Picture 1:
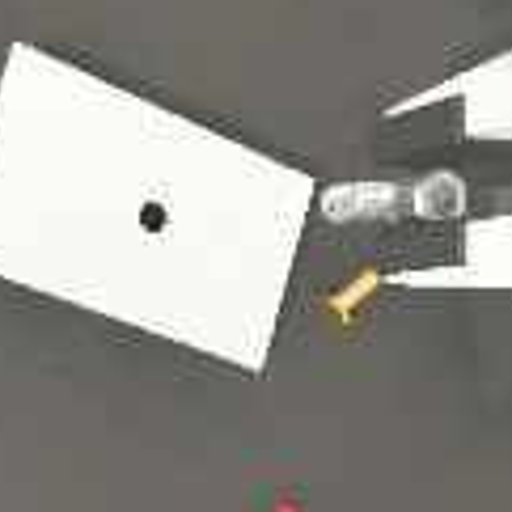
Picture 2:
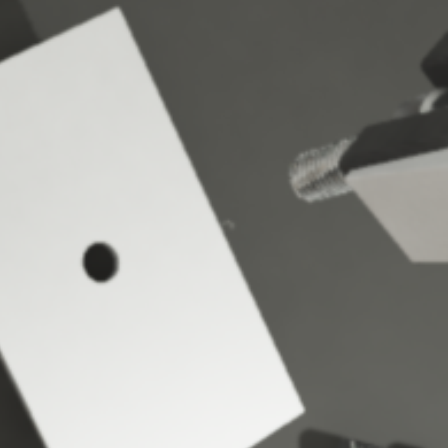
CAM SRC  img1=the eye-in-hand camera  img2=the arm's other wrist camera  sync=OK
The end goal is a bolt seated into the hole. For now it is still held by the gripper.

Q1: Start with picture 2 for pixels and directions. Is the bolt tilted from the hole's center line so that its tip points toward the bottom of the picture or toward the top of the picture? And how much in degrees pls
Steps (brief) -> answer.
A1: Tip at (307, 178)
10 mm back along its center line: (360, 160)
If it were straight, that would be at (357, 165)
The difference has a component of 4.7 px toward the top of the picture
At about 8.69 px/mm, that's 4.7 / 8.69 = 0.5 mm
Its rear end leans asin(0.5 / 10) = 3° that way, so its tip points toward the bottom of the picture
Final answer: 3° down
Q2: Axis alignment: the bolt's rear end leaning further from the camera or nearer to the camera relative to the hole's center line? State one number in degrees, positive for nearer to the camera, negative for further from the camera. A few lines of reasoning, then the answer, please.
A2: If it were straight, the bolt would be seen about 36° from end-on
It's seen about 40° from end-on
Its rear end leans 40 - 36 = 4° further from the camera, so its tip points nearer to the camera
Final answer: -4
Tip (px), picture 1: (335, 202)
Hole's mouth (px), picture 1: (153, 216)
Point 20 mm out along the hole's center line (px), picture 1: (200, 207)
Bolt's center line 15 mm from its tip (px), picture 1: (395, 200)
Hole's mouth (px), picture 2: (100, 262)
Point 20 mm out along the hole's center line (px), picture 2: (163, 250)
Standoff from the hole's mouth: 57.7 mm
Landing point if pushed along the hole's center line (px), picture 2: (93, 230)
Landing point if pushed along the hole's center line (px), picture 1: (173, 231)
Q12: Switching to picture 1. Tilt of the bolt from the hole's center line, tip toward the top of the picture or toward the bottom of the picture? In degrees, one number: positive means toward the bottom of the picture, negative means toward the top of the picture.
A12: -5
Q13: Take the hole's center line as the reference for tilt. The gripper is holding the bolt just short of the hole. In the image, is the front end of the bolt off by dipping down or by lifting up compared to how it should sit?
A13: up
